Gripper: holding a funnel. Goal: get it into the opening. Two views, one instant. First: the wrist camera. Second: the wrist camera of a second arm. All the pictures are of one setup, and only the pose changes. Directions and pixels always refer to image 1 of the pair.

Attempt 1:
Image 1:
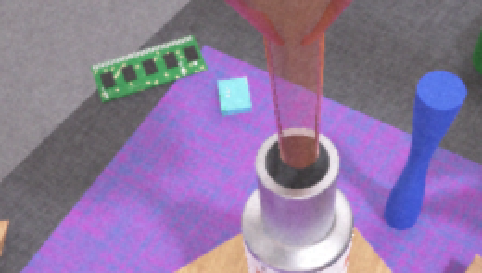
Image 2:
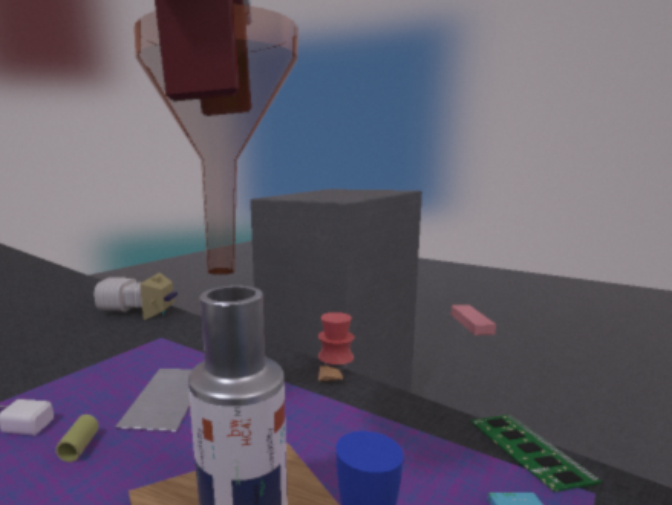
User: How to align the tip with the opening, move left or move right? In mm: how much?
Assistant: 0.6 mm left

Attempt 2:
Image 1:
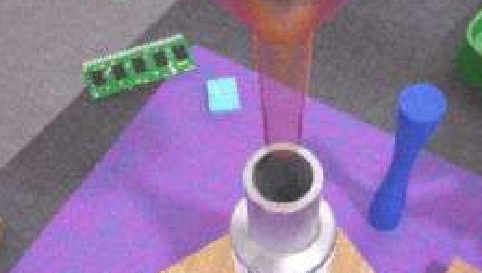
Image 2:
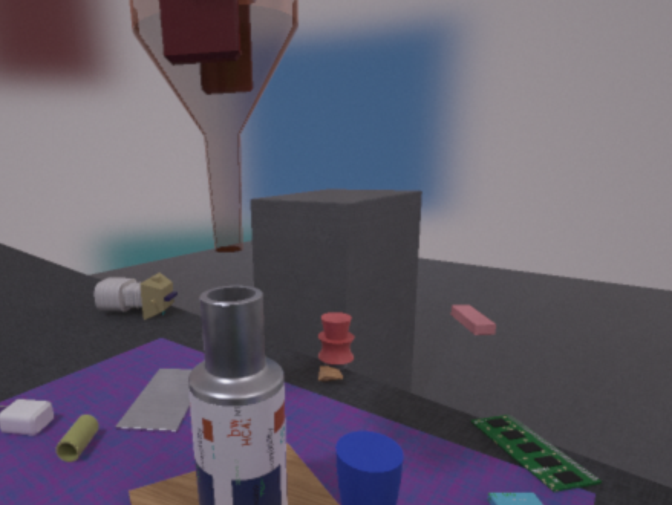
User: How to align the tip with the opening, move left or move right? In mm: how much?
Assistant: 0.0 mm
